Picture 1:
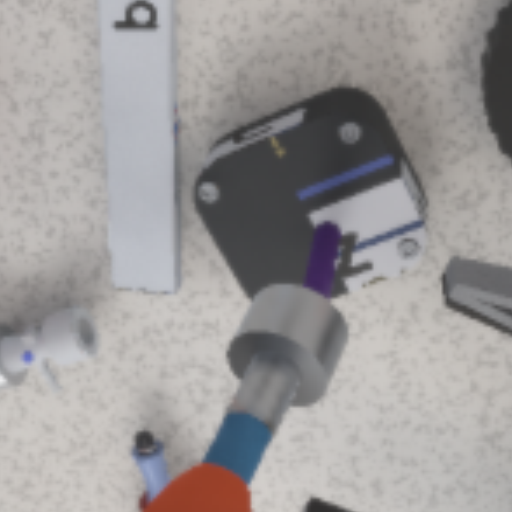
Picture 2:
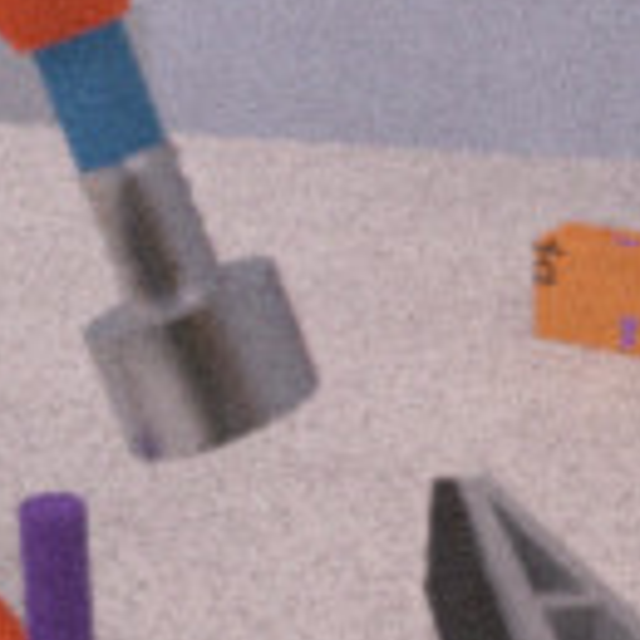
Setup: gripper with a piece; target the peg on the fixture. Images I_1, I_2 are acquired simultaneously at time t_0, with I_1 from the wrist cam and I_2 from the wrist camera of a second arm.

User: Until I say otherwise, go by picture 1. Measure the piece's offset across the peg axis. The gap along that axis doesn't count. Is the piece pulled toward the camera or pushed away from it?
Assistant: pulled
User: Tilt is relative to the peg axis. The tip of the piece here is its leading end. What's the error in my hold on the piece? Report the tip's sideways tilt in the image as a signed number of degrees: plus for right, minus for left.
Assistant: 11.1°
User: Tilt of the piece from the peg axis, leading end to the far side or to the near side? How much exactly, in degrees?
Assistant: 16.3° to the near side
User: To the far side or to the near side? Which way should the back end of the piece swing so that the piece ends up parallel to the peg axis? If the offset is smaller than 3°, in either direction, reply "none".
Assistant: Near side
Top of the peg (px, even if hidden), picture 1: (299, 382)
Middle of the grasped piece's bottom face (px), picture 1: (300, 321)
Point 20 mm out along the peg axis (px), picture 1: (285, 452)
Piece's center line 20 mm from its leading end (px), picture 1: (257, 409)
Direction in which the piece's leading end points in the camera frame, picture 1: [0.41, -0.71, 0.57]
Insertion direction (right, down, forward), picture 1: [0.20, -0.56, 0.80]
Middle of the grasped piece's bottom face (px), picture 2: (225, 418)
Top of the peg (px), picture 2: (51, 506)
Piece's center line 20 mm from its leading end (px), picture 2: (140, 202)
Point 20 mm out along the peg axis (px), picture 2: (37, 278)
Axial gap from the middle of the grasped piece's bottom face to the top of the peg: 4.9 mm
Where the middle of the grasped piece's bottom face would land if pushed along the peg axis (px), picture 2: (226, 471)
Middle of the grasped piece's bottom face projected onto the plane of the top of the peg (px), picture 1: (303, 306)
